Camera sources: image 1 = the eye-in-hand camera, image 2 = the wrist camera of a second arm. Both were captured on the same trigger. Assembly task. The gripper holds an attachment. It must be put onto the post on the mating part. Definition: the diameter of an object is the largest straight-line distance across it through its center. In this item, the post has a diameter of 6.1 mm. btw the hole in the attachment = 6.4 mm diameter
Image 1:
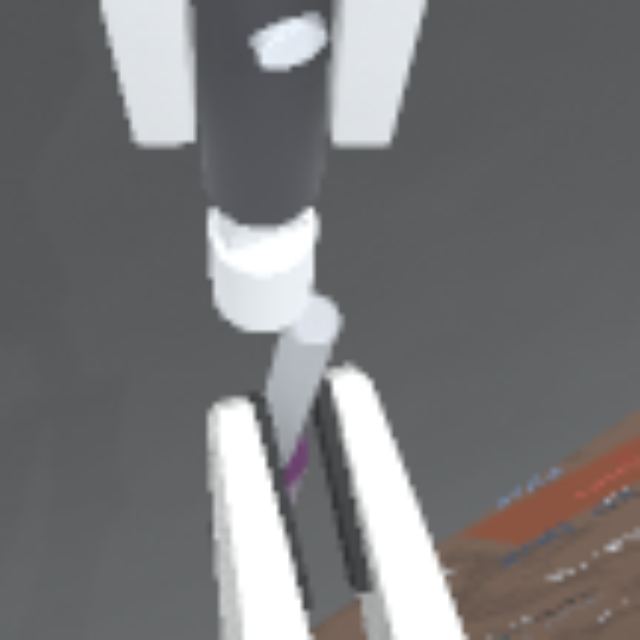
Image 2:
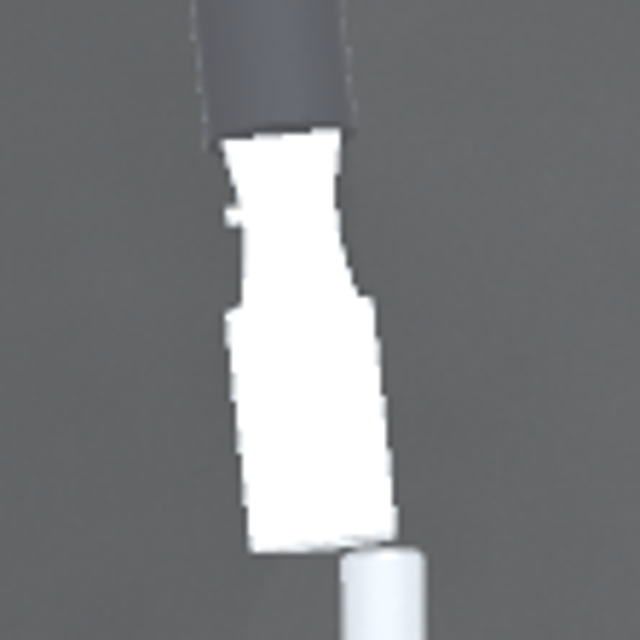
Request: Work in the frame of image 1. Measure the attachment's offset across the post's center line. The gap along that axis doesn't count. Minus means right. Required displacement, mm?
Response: -6.5 mm
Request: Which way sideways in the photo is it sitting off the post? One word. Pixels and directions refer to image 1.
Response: left
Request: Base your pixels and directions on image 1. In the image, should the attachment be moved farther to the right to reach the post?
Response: Yes
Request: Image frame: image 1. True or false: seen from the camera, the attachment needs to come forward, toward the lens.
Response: True
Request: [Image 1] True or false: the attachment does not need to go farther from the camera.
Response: True
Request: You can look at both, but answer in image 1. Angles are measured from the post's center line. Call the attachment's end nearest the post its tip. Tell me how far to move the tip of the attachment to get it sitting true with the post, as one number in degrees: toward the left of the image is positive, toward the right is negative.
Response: 5°
